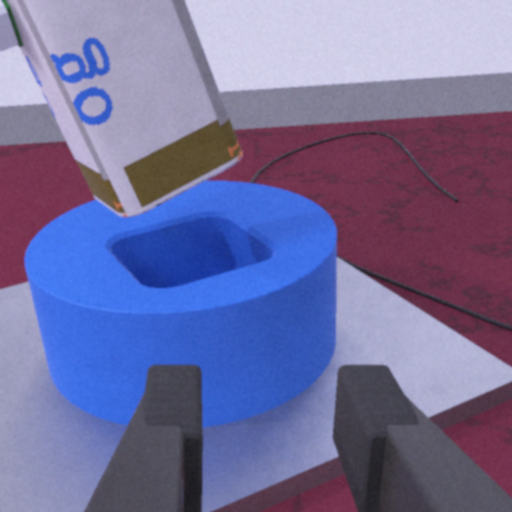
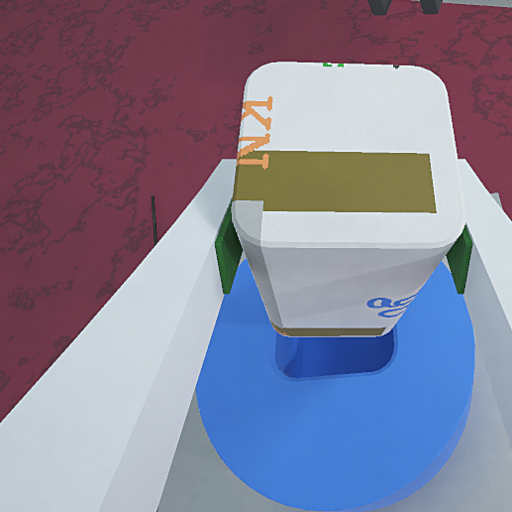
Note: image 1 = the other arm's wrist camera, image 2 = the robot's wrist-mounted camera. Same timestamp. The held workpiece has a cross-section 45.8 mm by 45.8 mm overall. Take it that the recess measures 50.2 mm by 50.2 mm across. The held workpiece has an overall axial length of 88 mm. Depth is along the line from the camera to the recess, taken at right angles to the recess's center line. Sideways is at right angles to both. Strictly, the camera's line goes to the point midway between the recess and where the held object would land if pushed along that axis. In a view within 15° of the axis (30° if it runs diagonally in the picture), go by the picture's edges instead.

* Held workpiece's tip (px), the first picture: (166, 177)
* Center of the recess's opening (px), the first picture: (189, 245)
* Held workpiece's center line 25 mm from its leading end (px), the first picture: (136, 108)
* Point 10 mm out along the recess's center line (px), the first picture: (186, 220)
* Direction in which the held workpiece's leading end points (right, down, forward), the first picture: [0.34, 0.82, 0.46]
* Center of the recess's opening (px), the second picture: (332, 312)
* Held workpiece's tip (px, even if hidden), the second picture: (333, 274)
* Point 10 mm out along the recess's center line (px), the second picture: (326, 303)
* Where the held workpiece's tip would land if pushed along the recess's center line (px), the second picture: (348, 303)
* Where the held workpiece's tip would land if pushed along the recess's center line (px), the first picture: (175, 253)
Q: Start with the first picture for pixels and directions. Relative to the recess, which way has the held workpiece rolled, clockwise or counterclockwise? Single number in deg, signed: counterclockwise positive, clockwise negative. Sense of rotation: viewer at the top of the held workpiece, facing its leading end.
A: -1
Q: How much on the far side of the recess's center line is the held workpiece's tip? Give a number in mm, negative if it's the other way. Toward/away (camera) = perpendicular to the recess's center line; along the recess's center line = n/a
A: -5.7
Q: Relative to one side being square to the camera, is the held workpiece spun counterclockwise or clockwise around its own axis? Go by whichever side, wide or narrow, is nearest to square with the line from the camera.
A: Counterclockwise
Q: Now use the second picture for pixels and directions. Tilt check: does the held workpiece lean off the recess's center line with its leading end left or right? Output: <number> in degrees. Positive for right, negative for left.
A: -10
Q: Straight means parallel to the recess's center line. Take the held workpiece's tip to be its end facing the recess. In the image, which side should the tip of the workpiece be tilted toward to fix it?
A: Right
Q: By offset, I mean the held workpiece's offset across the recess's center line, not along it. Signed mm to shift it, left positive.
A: 7.9 mm
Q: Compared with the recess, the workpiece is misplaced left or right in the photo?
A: Right
